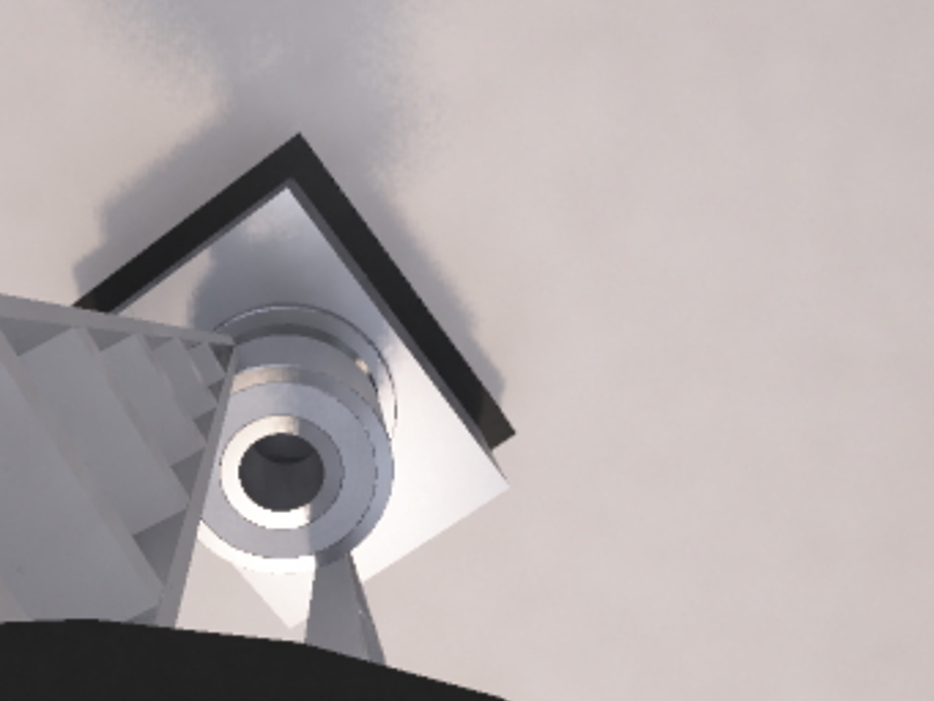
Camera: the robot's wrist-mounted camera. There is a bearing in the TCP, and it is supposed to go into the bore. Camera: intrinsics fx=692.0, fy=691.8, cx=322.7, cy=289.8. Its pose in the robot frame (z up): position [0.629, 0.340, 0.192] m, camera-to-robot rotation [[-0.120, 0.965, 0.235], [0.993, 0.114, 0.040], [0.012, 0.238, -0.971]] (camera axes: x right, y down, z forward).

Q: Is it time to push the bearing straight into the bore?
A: Yes. It's lined up and straight, so push it straight in.
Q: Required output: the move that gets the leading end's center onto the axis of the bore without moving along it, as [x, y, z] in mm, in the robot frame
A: [0.0, -0.1, 0.0]
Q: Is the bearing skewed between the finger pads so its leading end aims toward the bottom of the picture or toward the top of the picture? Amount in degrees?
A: up, 1.7 degrees
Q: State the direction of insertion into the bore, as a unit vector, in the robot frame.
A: [0.00, 0.00, -1.00]
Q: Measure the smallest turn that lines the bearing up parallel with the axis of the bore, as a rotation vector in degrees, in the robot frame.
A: [0, 2, 0]
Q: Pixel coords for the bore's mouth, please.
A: (286, 413)
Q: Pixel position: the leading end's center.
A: (285, 429)
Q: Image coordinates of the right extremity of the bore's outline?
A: (379, 421)
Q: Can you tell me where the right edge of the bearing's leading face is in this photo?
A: (383, 438)
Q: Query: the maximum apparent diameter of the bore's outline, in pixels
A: 187 px
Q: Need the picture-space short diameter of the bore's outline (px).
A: 173 px
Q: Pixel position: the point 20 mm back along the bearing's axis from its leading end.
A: (281, 473)
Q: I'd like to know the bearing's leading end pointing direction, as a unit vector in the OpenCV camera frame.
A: [-0.01, -0.20, 0.98]
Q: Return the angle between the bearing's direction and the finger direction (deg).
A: 1.8 degrees
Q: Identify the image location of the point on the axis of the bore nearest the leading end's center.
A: (285, 429)
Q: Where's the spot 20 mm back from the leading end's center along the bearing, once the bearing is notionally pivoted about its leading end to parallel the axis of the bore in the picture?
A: (281, 476)
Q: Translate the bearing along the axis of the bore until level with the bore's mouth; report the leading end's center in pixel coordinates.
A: (287, 413)
